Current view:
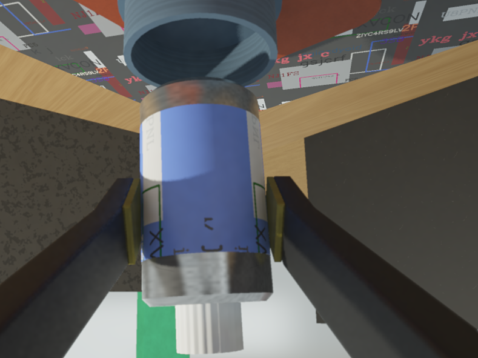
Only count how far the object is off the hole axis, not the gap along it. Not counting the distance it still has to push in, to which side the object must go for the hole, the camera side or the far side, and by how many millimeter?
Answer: To the camera side, 13.8 mm.
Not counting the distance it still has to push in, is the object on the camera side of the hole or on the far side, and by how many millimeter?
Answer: On the far side, 13.8 mm.
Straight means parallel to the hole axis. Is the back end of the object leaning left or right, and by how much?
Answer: Right, 2°
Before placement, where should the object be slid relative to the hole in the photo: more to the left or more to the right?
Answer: It should be slid more to the right.
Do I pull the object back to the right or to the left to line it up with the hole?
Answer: right
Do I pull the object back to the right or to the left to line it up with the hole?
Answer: right
